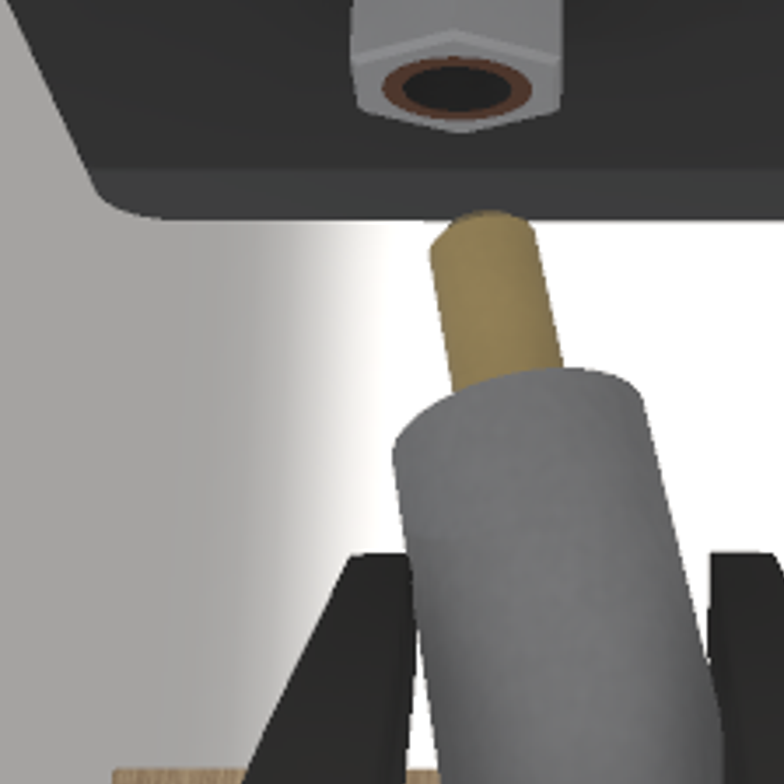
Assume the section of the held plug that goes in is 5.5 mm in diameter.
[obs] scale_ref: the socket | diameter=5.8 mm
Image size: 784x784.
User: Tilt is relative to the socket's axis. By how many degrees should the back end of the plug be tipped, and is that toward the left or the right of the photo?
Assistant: 10.9°, toward the left.
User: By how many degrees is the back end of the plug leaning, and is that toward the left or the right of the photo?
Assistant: 10.9°, toward the right.
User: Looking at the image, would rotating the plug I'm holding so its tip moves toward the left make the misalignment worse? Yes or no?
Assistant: Yes
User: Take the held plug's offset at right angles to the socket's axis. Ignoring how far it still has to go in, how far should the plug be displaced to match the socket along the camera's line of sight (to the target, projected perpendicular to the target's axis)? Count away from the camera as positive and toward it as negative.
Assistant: +1 mm
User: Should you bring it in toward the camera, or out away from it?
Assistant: Out away from it
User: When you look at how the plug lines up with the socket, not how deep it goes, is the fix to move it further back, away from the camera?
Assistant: Yes
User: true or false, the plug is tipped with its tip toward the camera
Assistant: false
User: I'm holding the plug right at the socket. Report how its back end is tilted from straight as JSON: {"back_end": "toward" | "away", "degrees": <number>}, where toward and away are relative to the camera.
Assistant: {"back_end": "toward", "degrees": 10.9}
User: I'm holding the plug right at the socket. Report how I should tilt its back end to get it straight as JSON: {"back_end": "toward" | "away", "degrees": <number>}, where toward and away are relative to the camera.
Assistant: {"back_end": "away", "degrees": 10.9}
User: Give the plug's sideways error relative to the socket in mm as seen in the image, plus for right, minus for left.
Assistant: +1 mm
